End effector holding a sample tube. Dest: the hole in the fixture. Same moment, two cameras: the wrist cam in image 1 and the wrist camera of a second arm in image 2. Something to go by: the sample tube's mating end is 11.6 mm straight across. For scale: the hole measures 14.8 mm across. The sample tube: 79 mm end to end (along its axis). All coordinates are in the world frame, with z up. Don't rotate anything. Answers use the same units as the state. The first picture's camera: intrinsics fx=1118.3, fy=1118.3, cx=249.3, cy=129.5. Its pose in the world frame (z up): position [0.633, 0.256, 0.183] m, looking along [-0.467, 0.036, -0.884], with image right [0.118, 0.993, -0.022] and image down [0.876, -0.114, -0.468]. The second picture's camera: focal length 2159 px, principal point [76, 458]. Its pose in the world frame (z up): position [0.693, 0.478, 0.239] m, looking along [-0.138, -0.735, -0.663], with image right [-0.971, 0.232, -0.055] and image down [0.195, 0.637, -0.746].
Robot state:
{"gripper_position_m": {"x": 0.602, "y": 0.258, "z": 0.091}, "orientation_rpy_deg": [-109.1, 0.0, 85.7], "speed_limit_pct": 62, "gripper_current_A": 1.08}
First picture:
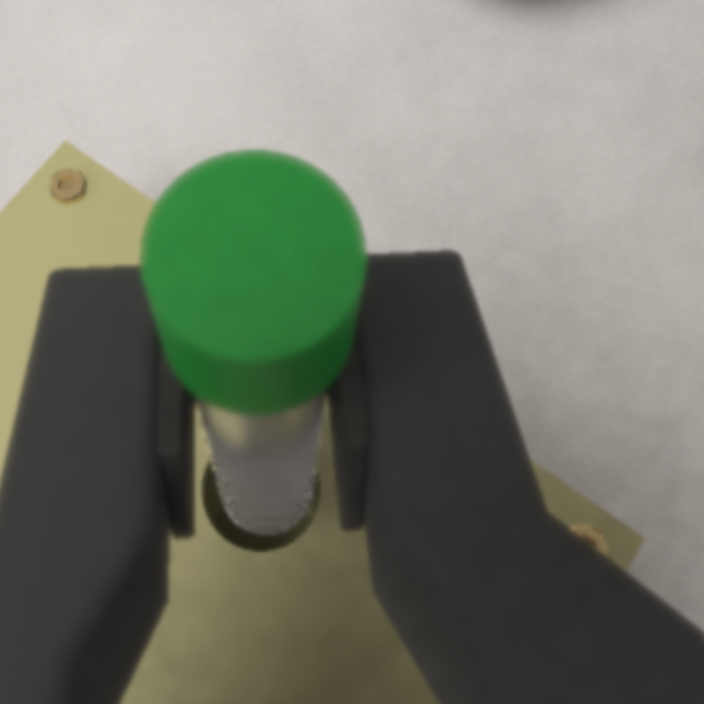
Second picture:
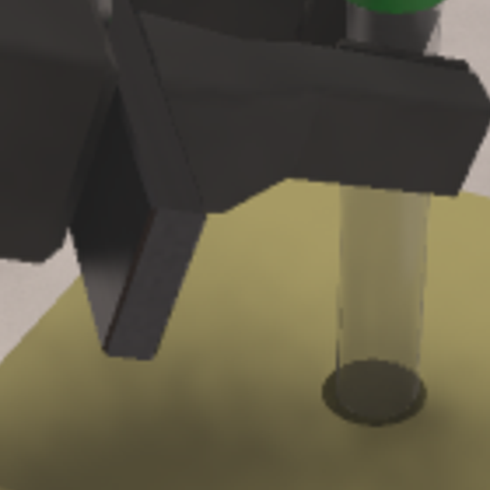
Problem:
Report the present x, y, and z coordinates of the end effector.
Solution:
{"x": 0.602, "y": 0.258, "z": 0.091}
